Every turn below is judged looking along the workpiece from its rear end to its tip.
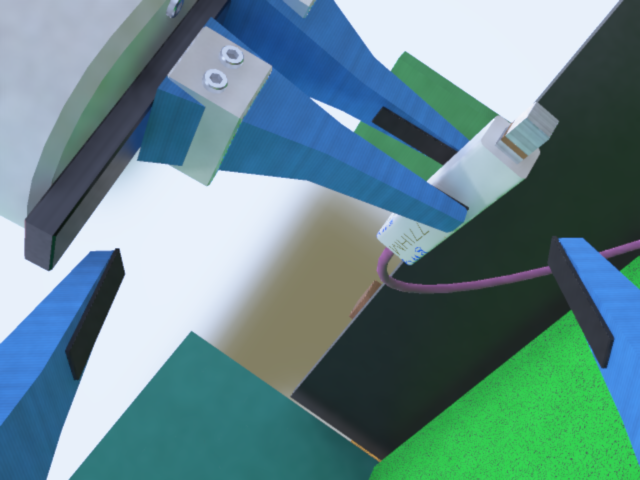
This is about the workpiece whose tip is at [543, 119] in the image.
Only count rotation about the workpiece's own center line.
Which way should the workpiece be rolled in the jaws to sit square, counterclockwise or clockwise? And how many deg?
clockwise, 12 degrees
